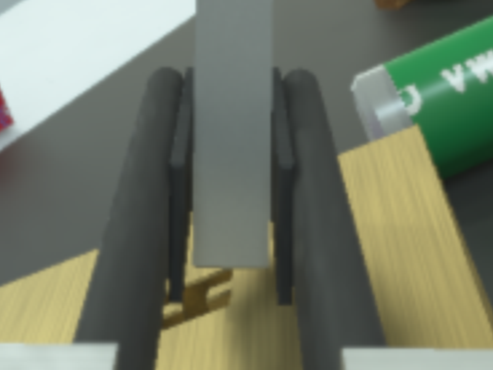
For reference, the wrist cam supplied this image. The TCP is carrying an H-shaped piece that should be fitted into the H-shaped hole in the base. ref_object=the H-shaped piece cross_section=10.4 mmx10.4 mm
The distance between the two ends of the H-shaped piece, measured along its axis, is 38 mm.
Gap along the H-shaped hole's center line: 3.4 mm
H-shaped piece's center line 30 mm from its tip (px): (233, 37)
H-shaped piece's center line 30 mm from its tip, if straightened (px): (149, 54)
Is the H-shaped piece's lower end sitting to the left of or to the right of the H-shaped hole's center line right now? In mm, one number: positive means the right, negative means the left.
+7.0
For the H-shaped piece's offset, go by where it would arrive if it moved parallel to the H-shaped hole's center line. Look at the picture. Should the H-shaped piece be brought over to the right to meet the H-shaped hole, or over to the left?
left
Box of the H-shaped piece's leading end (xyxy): [196, 241, 264, 269]
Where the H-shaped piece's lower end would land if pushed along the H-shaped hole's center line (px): (240, 277)
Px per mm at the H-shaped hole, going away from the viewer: 3.1
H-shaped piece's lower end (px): (230, 255)
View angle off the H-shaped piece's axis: 68°
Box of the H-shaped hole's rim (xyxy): [154, 270, 230, 330]
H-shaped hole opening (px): (193, 299)
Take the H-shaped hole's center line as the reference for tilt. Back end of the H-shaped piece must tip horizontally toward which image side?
Left
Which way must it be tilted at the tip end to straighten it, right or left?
right
